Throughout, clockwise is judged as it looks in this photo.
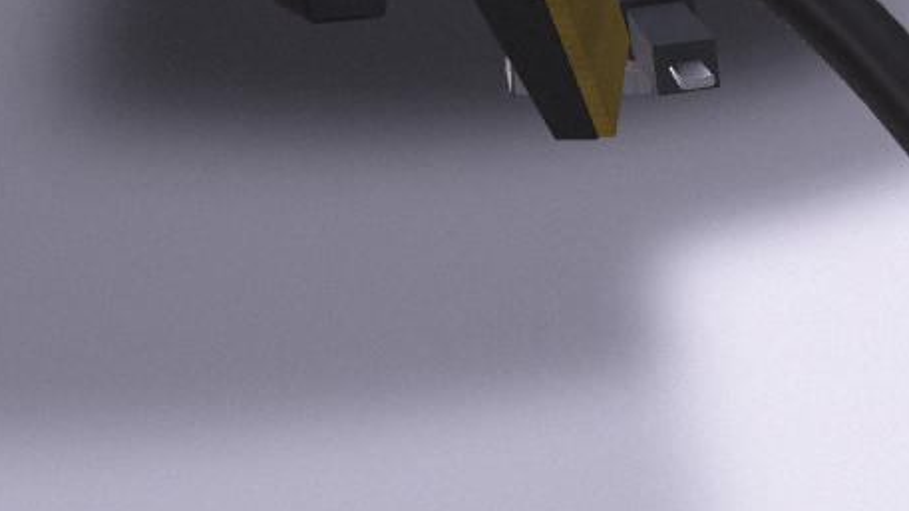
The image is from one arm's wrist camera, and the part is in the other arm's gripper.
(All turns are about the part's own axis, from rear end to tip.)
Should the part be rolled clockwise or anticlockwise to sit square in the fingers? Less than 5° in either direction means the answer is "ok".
Clockwise
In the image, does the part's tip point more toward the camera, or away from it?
Toward
